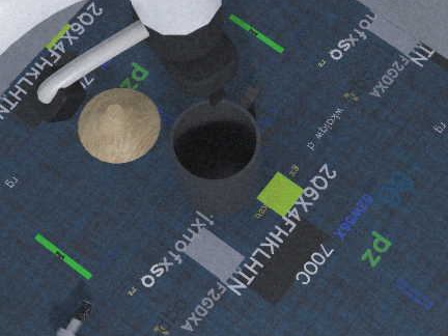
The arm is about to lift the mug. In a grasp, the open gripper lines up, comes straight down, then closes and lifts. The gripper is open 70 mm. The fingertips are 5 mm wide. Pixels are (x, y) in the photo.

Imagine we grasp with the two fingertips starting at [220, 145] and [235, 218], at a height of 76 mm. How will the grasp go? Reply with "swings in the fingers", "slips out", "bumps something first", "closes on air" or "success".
success
